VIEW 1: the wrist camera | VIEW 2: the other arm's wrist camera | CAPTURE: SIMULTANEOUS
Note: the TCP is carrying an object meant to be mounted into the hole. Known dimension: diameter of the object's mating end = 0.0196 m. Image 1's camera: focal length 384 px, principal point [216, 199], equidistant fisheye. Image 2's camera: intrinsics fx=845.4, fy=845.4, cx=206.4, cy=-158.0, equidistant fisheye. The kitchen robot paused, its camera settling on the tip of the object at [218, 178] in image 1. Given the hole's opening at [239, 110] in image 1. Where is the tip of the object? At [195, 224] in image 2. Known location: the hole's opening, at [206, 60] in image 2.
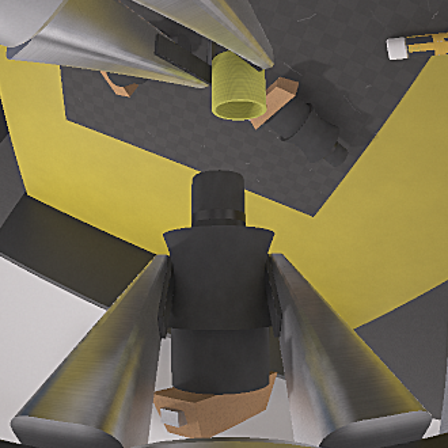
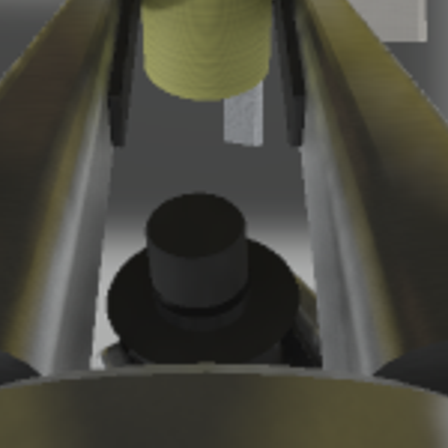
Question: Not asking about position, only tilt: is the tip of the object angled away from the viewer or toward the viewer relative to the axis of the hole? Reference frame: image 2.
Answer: away
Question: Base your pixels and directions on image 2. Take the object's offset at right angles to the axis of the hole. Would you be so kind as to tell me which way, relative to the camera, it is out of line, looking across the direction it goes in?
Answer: Toward the camera
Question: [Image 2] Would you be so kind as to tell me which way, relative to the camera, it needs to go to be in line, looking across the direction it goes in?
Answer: Away from the camera
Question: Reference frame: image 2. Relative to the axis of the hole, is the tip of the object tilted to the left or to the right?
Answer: left
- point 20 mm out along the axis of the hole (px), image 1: [240, 156]
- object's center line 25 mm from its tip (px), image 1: [218, 244]
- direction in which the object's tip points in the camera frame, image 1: [-0.01, -0.97, 0.25]
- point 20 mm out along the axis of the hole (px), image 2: [206, 140]
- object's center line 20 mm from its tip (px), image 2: [201, 291]
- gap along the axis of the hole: 3.1 cm
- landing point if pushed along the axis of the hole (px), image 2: [193, 104]
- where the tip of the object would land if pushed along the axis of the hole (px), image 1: [217, 101]
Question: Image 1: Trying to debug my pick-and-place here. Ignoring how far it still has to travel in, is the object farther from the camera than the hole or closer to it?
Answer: Closer
